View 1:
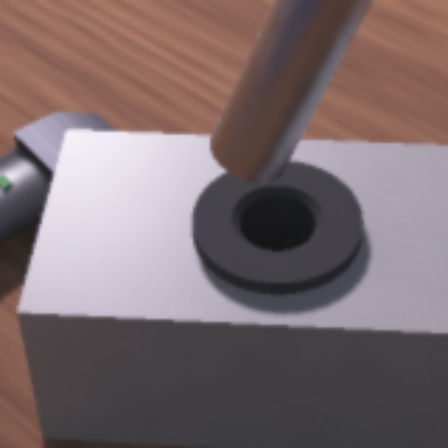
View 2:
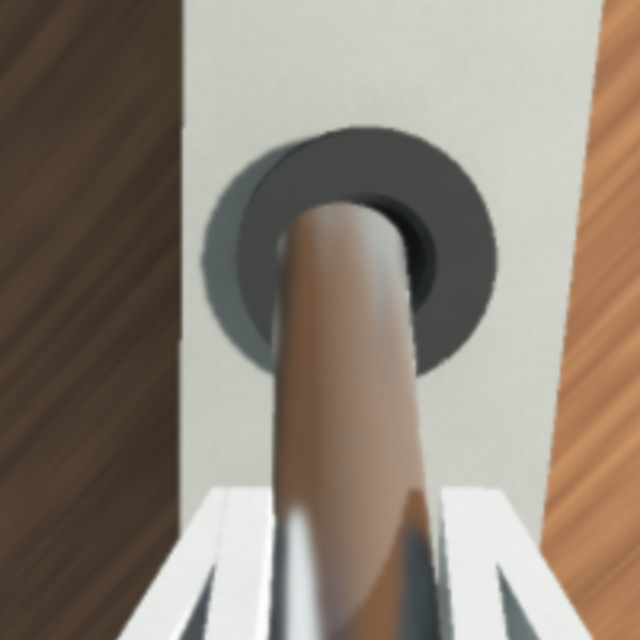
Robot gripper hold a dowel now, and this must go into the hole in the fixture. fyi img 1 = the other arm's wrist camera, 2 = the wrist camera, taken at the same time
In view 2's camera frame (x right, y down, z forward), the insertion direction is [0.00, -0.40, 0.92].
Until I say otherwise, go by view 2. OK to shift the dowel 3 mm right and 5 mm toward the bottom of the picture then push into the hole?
No. Swing the dowel's tail end 21 degrees toward the top of the picture, pivoting on its leading end. Then make that move, and guide it straight in.
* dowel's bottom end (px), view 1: (247, 154)
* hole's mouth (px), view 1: (277, 218)
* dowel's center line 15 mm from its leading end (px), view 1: (284, 79)
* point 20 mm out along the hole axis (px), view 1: (278, 123)
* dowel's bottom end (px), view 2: (340, 259)
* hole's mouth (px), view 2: (366, 264)
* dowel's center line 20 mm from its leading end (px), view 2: (345, 398)
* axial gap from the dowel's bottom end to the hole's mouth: 16 mm
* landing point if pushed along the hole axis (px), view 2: (342, 220)
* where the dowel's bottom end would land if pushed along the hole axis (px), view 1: (248, 229)
